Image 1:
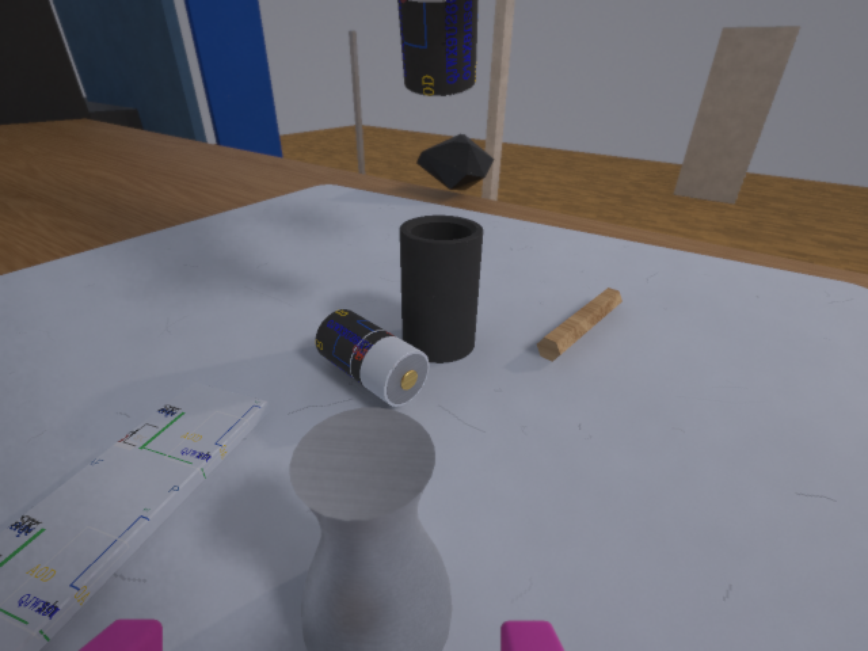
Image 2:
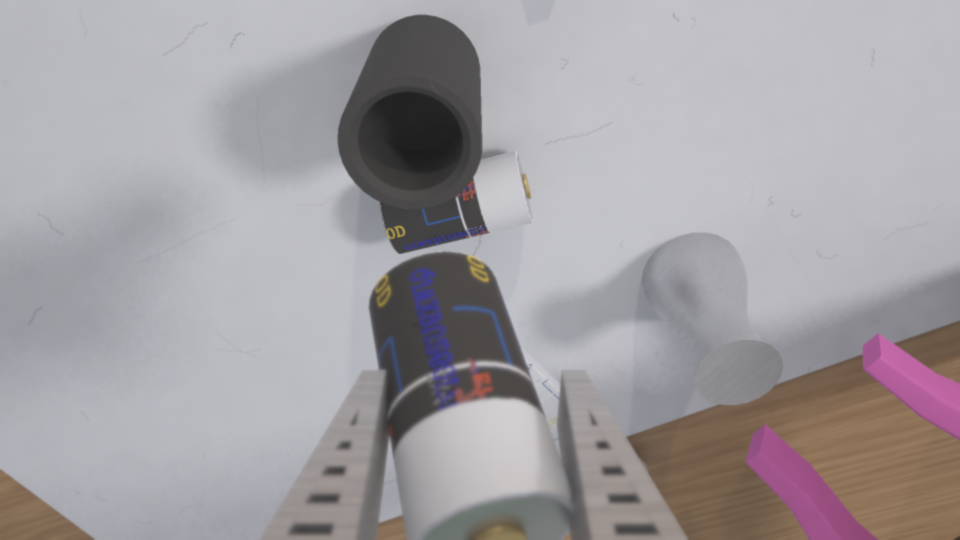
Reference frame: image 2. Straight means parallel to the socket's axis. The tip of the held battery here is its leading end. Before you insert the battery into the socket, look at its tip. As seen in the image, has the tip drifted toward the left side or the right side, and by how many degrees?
The left side, 15 degrees
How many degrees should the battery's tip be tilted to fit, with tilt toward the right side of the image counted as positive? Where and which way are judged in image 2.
15°
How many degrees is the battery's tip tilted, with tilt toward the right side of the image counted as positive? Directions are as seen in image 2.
-15°
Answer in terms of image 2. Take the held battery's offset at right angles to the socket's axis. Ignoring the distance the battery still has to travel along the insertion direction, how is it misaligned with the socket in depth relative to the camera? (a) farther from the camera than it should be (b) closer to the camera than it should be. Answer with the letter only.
a
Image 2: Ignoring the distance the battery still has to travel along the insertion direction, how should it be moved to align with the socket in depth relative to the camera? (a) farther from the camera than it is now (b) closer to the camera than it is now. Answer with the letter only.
b
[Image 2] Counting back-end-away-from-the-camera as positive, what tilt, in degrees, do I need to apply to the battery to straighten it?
-9 degrees
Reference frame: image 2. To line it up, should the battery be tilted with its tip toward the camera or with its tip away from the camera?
Tilt it 9° with its tip away from the camera.
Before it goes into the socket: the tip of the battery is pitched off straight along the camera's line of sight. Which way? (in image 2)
Toward the lens
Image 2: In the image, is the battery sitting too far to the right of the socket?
Yes
